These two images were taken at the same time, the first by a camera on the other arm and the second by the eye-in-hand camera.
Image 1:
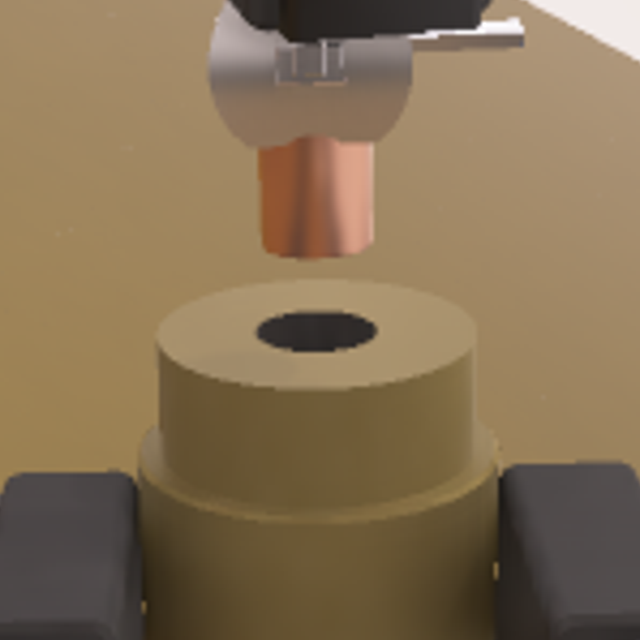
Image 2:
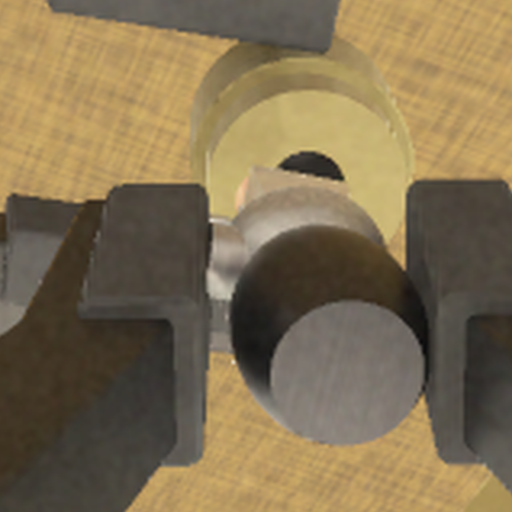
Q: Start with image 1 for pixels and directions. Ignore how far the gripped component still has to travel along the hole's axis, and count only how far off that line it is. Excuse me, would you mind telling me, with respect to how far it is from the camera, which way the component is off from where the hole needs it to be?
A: Too near the camera

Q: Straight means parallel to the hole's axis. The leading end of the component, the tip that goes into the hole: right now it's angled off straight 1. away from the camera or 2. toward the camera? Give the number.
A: 2

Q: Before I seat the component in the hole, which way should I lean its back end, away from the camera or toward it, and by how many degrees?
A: Toward the camera, by 4 degrees.
